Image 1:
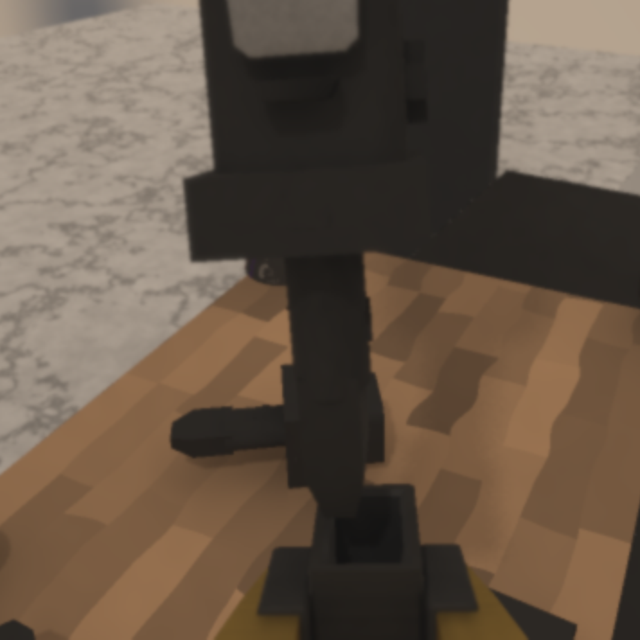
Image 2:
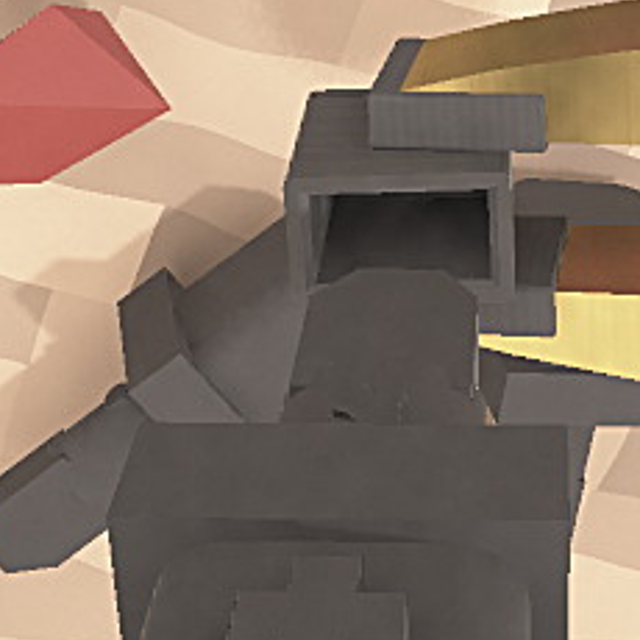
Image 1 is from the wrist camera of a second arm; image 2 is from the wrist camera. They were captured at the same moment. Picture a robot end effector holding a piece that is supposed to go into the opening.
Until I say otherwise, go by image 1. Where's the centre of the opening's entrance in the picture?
(366, 523)
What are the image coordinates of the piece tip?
(342, 502)
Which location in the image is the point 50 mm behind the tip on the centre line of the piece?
(321, 219)
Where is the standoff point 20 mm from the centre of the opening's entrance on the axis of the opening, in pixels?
(363, 414)
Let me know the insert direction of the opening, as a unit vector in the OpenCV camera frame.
[0.02, 0.99, 0.14]
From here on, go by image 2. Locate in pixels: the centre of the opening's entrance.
(400, 241)
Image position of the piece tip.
(401, 287)
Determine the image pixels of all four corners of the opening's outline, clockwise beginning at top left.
(307, 198), (488, 193), (491, 283), (314, 288)
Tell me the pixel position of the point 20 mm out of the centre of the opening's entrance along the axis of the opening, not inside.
(389, 332)
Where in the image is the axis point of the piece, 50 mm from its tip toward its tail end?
(358, 596)
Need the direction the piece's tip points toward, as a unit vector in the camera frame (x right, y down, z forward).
[0.02, -0.37, 0.93]
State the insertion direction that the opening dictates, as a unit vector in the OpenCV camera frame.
[0.00, -0.32, 0.95]
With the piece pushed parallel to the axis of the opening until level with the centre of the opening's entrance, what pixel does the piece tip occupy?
(403, 270)
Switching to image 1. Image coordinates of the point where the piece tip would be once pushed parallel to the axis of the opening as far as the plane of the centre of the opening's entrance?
(343, 523)
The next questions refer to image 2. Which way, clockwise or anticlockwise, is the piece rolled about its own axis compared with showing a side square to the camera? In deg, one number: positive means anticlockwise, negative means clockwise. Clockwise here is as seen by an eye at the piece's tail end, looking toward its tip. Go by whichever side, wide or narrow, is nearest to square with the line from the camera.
8
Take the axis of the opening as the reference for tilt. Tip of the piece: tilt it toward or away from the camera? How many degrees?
Away, 3°
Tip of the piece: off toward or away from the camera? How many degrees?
Toward, 3°
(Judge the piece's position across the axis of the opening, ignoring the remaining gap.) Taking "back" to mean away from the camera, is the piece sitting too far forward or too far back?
too far back
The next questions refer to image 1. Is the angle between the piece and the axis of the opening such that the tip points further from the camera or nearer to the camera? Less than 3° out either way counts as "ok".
ok
